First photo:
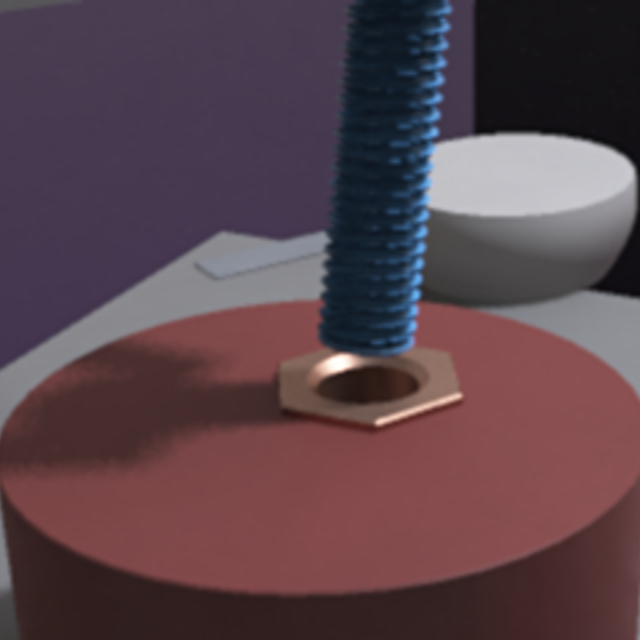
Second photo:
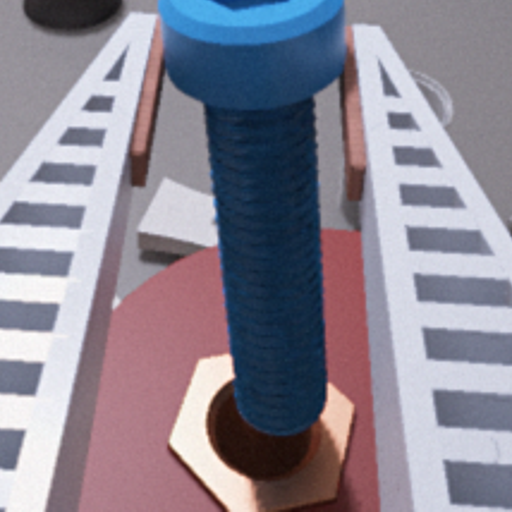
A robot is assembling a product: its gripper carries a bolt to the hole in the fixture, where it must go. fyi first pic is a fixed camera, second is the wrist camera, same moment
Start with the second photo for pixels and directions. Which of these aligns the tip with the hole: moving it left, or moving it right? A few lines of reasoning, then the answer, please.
Tip at (281, 396), hole at (263, 423)
Gap along the axis ≈ 9.4 mm
Pushed straight in, it lands at (279, 422)
Its miss has a component of 15.8 px right
Scale that way ≈ 4.71 px/mm
Offset = 15.8 / 4.71 = 3.4 mm
So: Left
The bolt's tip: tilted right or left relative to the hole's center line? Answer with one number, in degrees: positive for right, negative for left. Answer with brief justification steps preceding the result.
Tip at (281, 396)
50 mm back along its center line: (267, 208)
If it were straight, that would be at (296, 227)
The difference has a component of 31.5 px left
At about 5.47 px/mm, that's 31.5 / 5.47 = 5.8 mm
Its top leans asin(5.8 / 50) = 7° that way, so its tip points right
So: 7
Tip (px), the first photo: (364, 342)
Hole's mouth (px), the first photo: (367, 378)
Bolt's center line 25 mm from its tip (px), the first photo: (377, 218)
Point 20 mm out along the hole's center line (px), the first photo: (365, 285)
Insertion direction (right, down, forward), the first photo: [0.07, 0.84, 0.54]
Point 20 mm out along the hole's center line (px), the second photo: (267, 364)
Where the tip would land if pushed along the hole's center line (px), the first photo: (365, 385)
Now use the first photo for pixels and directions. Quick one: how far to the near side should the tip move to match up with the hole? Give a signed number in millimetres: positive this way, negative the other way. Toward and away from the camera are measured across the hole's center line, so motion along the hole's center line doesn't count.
-3.4
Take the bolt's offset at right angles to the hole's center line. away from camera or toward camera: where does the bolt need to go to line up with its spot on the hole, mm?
away from camera, 3.4 mm
